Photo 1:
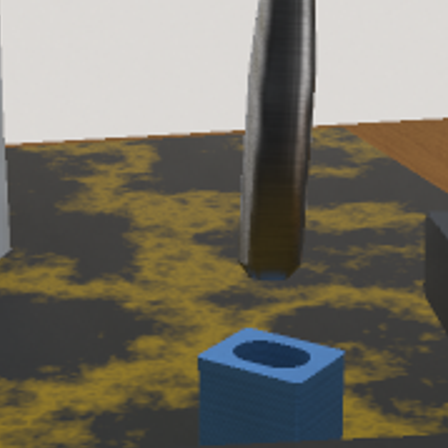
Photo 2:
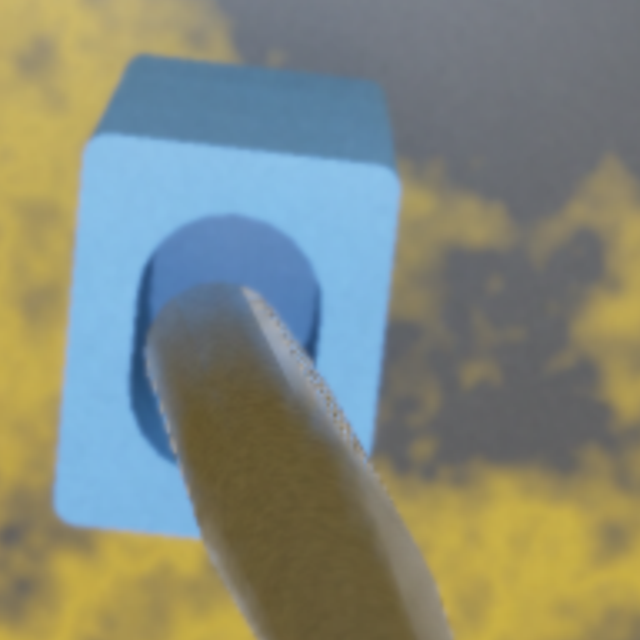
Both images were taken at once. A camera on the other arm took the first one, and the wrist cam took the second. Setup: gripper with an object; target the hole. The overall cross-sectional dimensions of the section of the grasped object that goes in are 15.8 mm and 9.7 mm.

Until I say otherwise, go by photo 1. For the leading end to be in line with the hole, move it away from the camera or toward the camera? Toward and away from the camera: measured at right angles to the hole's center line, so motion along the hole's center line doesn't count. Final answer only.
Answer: Toward
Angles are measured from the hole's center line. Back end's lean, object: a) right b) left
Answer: a
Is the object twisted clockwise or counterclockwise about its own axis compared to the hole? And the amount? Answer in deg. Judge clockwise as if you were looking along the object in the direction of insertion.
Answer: Counterclockwise, 41°
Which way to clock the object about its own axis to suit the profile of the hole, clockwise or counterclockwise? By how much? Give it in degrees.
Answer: Clockwise, 41°
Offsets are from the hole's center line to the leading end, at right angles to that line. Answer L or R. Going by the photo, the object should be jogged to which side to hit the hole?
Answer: R
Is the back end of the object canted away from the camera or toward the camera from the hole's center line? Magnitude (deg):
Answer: Away, 6°
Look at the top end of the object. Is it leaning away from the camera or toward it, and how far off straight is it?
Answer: Away from the camera, 6 degrees
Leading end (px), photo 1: (268, 277)
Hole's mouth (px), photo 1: (271, 354)
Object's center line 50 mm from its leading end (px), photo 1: (282, 68)
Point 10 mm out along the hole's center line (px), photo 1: (271, 316)
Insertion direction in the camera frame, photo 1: [0.01, 0.95, 0.32]
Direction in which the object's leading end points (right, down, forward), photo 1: [-0.05, 0.97, 0.23]
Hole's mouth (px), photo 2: (225, 347)
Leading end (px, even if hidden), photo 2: (238, 376)
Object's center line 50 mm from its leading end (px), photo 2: (321, 564)
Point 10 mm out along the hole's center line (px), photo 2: (221, 374)
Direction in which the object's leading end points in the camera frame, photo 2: [-0.16, -0.32, 0.93]
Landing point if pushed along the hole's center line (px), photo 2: (244, 325)
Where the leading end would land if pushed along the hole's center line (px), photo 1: (267, 350)
